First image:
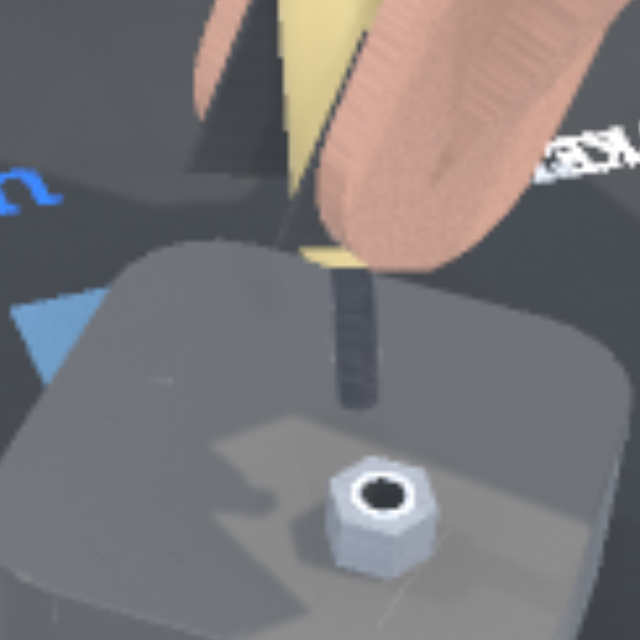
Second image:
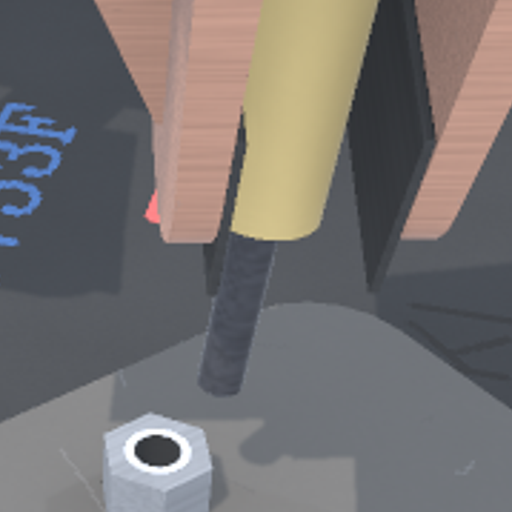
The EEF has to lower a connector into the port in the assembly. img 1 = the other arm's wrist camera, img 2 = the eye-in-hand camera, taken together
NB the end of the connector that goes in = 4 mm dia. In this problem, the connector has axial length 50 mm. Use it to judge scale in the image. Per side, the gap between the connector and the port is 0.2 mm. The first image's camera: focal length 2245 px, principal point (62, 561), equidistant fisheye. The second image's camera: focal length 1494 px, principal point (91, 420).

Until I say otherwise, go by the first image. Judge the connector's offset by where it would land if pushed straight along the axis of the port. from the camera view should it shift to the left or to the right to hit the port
to the right
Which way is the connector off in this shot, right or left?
It's off to the left.
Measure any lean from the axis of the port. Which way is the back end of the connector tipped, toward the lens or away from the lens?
Away from the lens
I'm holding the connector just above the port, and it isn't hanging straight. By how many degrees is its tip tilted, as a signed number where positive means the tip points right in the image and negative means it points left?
6°
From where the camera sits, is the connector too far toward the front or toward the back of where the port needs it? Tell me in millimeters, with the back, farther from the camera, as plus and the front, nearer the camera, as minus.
+3.7 mm
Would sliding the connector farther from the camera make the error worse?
Yes
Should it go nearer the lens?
Yes
